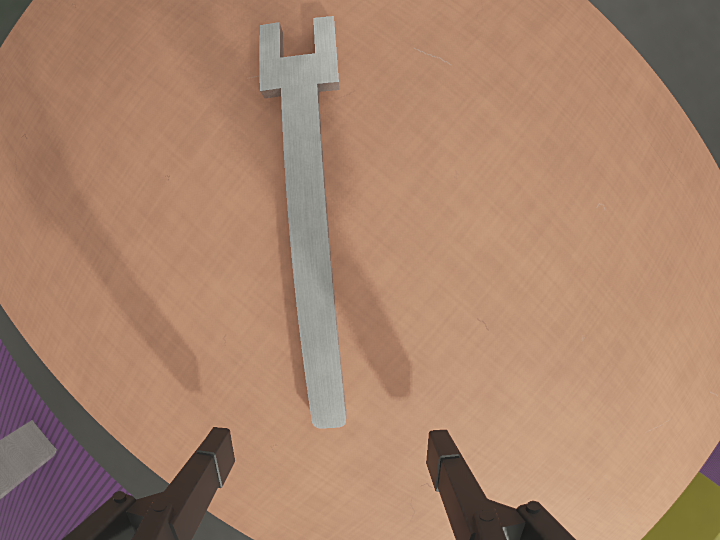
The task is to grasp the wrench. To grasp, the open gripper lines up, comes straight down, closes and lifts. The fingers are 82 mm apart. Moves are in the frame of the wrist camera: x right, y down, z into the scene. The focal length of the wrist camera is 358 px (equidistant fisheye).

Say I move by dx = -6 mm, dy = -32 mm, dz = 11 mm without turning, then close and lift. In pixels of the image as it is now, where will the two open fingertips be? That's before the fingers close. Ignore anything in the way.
(221, 366) and (411, 368)

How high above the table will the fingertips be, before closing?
5 mm

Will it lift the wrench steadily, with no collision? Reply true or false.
true
